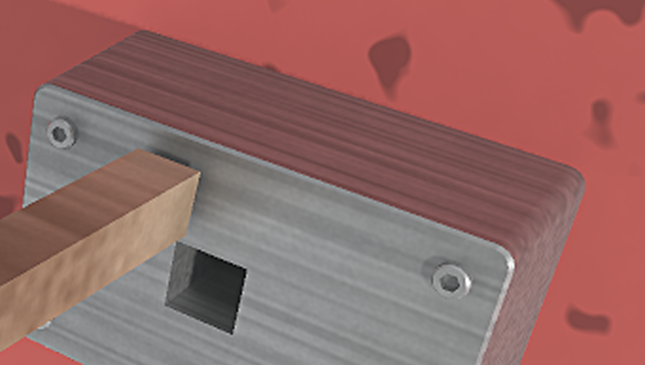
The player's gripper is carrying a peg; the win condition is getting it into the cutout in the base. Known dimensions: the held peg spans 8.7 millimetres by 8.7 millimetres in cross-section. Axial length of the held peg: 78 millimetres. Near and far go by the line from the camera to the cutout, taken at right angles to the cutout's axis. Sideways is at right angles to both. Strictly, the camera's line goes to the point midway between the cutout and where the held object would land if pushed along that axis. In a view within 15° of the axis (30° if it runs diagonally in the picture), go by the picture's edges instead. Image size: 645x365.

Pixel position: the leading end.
(163, 190)
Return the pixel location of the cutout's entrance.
(204, 287)
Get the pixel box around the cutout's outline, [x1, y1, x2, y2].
[164, 240, 247, 335]
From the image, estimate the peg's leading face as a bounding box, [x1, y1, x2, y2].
[126, 147, 202, 234]
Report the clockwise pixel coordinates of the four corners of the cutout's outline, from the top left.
(176, 240), (247, 269), (232, 335), (164, 305)
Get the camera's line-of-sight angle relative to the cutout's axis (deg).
39
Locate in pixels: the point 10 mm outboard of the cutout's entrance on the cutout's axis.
(164, 321)
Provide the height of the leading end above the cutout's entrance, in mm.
1
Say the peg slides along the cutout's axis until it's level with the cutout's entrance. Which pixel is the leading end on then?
(169, 187)
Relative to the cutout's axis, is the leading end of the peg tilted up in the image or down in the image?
down
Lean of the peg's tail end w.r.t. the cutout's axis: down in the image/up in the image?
up
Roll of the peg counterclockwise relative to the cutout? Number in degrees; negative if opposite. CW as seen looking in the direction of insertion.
0
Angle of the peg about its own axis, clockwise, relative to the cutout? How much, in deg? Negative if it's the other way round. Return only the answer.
0
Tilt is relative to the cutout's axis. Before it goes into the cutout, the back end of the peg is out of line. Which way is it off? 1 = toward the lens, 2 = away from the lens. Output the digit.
1
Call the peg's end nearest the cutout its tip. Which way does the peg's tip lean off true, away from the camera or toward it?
Away
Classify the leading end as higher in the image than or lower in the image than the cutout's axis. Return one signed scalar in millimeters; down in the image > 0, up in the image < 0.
-13
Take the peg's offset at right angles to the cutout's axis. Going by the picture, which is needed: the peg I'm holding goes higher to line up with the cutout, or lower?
lower
